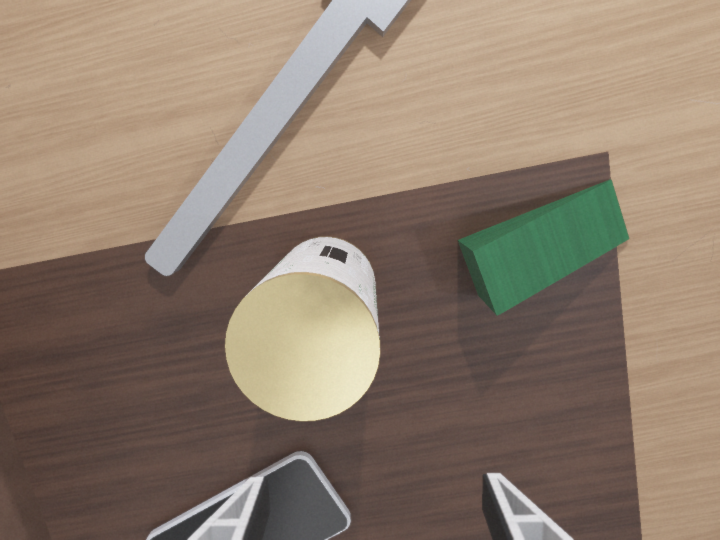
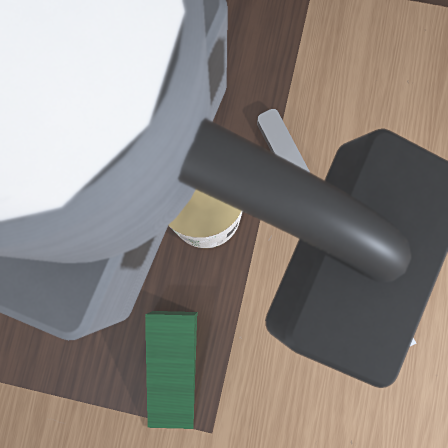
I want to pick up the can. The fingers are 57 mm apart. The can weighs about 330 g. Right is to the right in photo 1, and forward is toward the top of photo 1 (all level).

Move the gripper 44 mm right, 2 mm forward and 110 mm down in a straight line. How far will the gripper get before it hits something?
About 83 mm
